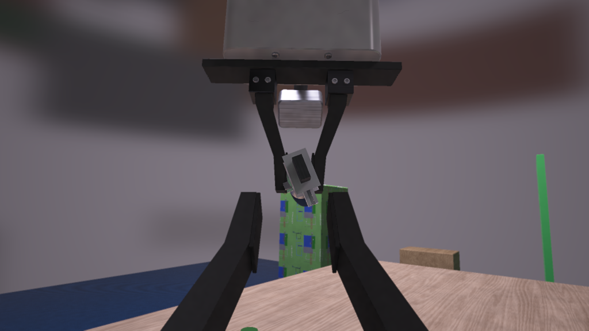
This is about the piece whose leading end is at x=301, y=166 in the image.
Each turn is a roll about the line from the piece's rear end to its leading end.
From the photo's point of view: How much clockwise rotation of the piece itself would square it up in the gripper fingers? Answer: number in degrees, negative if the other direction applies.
22

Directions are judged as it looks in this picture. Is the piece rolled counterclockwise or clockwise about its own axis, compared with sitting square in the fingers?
Counterclockwise
